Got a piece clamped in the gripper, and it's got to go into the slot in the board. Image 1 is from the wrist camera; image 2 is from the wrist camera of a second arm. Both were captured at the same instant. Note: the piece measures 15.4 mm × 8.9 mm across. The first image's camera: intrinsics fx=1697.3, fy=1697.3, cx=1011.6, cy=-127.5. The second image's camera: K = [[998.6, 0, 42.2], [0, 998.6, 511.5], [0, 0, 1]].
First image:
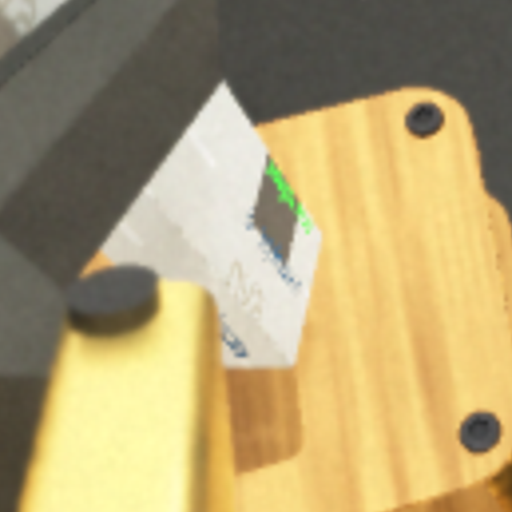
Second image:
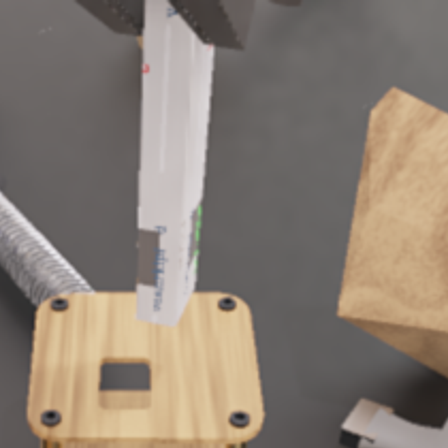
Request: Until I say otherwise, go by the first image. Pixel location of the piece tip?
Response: (267, 299)

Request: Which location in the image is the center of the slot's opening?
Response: (242, 394)

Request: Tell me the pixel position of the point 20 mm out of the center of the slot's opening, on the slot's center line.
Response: (190, 338)

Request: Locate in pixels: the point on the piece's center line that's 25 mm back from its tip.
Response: (198, 210)

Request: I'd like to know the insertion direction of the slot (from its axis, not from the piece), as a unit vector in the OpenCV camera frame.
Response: [-0.09, 0.56, 0.83]

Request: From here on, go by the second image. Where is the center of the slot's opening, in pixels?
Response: (124, 382)

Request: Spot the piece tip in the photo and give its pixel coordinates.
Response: (165, 303)

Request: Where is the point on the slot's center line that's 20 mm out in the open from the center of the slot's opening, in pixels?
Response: (126, 313)

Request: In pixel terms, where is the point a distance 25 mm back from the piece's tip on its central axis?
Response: (171, 201)

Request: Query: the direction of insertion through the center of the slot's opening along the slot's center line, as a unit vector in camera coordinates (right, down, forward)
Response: [0.04, 0.67, 0.74]

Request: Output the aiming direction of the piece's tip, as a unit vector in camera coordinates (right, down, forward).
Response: [0.04, 0.67, 0.74]

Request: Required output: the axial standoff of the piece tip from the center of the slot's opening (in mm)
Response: 21.4 mm

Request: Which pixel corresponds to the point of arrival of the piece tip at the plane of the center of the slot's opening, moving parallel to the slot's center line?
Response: (161, 378)

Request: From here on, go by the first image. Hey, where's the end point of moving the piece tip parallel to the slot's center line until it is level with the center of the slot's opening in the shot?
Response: (315, 361)

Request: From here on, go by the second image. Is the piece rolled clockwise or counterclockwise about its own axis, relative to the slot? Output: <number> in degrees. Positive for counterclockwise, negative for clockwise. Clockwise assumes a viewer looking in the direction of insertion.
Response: -18

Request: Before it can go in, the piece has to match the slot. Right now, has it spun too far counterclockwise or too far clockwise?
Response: clockwise

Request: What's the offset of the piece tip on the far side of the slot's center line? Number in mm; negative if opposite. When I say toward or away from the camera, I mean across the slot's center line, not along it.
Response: 1.8

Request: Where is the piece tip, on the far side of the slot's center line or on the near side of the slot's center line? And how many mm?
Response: Far side, 1.8 mm

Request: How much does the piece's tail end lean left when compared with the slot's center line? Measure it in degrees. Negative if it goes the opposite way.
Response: 0

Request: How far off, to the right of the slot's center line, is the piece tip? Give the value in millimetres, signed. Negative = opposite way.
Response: 8.5

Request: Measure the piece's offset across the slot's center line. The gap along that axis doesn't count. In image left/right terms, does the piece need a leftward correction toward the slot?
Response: Yes

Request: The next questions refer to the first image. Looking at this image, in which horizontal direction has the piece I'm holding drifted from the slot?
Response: To the right.
